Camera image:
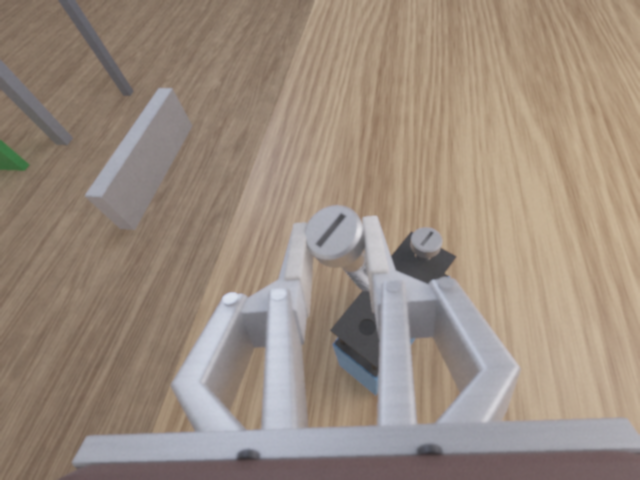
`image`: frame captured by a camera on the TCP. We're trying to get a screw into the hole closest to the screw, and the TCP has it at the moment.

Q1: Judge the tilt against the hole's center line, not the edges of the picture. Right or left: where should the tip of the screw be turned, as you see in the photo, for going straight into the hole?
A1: left
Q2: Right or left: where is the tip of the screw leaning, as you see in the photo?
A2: right
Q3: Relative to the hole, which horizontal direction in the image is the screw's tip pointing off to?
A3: Right
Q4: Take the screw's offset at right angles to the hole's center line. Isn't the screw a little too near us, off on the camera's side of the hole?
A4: Yes
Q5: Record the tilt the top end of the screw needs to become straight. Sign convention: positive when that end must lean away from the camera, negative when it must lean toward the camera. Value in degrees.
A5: 7°
